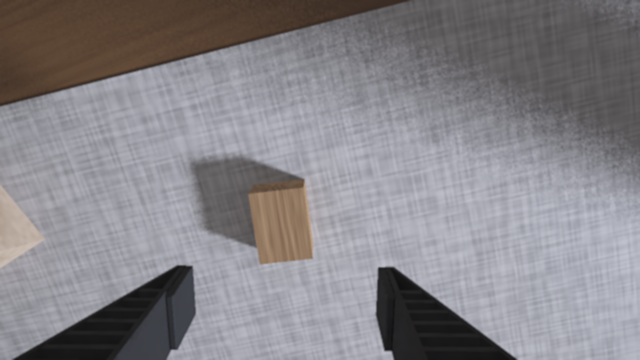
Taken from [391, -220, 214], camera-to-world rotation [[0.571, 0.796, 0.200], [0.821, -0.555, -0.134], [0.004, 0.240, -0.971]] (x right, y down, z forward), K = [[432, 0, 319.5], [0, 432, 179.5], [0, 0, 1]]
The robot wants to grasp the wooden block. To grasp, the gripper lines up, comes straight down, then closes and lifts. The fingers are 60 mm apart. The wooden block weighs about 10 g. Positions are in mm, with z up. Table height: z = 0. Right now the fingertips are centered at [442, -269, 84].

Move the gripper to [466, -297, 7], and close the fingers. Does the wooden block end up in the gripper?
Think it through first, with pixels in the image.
Open fingertips: [222, 279] and [336, 280]
Their height above the table: 7 mm
Way in: clear.
Between the pads: nothing. They close 5 mm to the side of it.
Answer: No.

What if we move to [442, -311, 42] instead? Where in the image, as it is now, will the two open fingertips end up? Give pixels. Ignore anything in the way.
[146, 293] and [283, 294]

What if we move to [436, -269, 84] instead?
[182, 275] and [365, 276]

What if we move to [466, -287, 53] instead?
[217, 318] and [361, 319]

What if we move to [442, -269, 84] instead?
[194, 289] and [376, 291]

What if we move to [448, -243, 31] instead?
[280, 211] and [415, 212]

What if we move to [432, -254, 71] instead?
[220, 227] and [391, 228]
